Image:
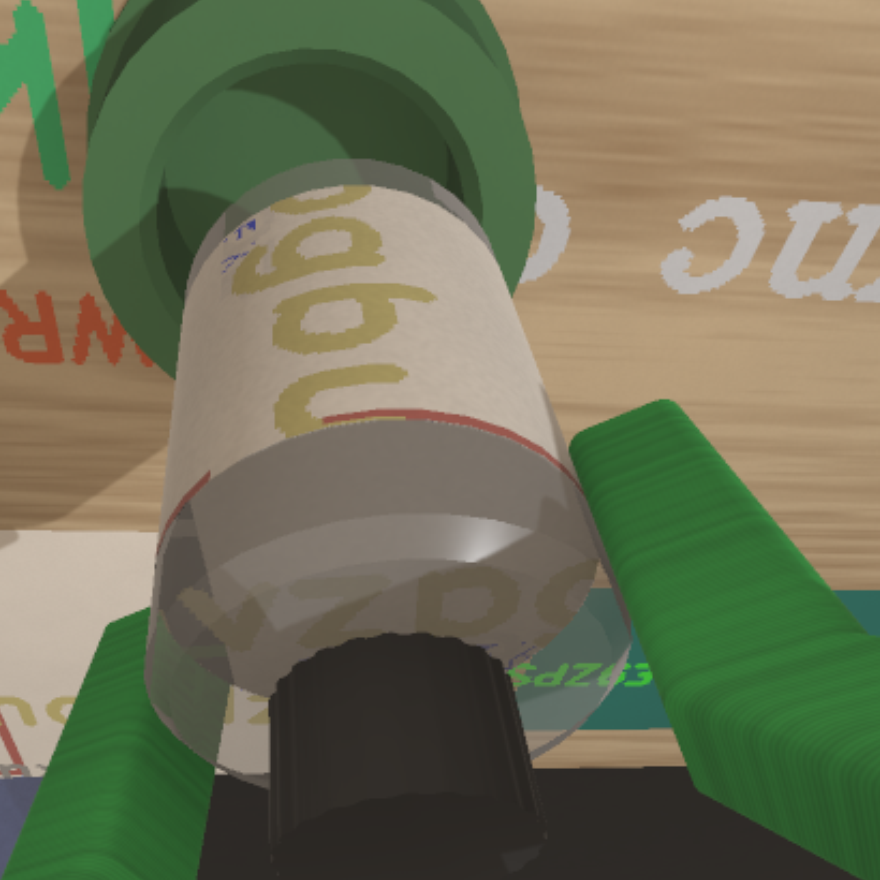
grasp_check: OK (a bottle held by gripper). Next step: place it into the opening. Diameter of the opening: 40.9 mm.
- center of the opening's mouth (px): (312, 245)
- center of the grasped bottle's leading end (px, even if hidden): (342, 314)
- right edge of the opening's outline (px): (467, 226)
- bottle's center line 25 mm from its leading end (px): (358, 446)
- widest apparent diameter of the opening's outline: 312 px
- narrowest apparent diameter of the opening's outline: 304 px
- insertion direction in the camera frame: [-0.06, -0.77, 0.64]
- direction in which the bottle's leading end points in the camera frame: [-0.06, -0.77, 0.64]
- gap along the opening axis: 13.3 mm
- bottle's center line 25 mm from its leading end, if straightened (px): (358, 446)
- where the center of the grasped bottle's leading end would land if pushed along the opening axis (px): (336, 260)
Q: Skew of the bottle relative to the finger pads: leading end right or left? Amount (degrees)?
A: 0 deg
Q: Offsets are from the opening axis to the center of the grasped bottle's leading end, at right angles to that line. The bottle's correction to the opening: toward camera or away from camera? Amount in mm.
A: Toward camera, 2.5 mm.
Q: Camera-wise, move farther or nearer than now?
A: Nearer
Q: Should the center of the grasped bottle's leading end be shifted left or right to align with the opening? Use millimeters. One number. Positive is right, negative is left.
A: -2.9
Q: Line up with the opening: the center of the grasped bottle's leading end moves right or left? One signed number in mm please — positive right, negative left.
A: -2.9
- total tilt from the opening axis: 0 deg
